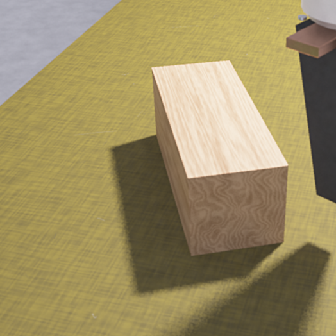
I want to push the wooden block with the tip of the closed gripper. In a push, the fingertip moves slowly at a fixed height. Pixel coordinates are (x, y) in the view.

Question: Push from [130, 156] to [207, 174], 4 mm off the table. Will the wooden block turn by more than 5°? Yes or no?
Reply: Yes
